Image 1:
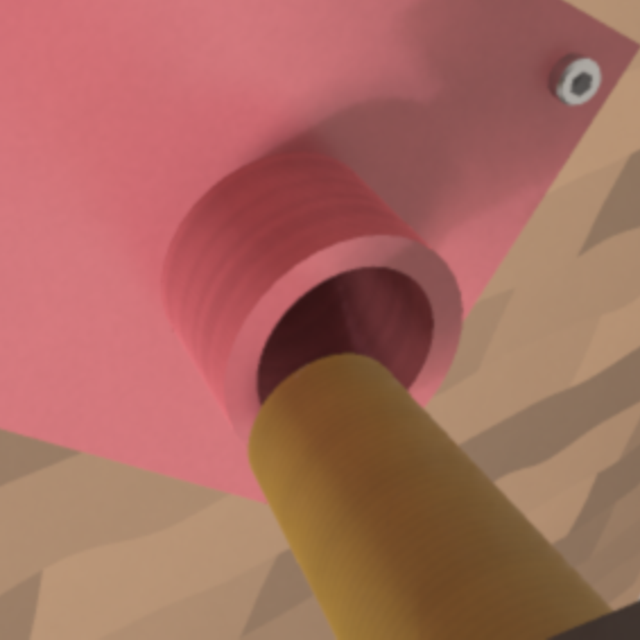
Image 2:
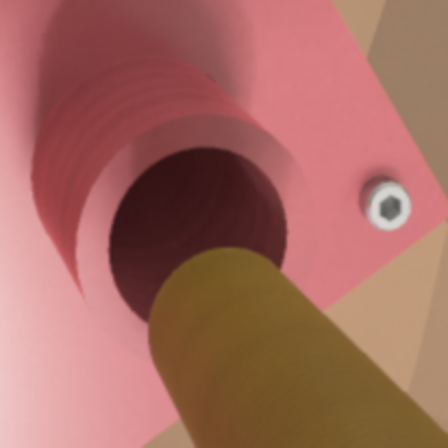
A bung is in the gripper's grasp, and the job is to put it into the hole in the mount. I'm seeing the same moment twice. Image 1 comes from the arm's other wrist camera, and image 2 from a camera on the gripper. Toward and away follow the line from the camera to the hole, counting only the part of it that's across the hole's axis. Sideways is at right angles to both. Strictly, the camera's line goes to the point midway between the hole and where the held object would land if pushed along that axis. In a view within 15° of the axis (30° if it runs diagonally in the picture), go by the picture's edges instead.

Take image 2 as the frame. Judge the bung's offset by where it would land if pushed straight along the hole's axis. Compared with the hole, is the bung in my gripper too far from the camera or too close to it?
It's too far from the camera.
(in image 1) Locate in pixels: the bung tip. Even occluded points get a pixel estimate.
[324, 426]
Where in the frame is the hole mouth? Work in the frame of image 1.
[347, 354]
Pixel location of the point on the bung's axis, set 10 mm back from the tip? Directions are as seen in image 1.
[416, 559]
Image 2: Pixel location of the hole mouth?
[198, 241]
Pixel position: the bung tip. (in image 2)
[223, 326]
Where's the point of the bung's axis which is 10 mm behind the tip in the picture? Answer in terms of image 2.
[302, 435]
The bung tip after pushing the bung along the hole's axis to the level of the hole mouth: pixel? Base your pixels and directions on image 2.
[201, 297]
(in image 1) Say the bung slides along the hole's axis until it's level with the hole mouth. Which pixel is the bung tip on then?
[298, 390]
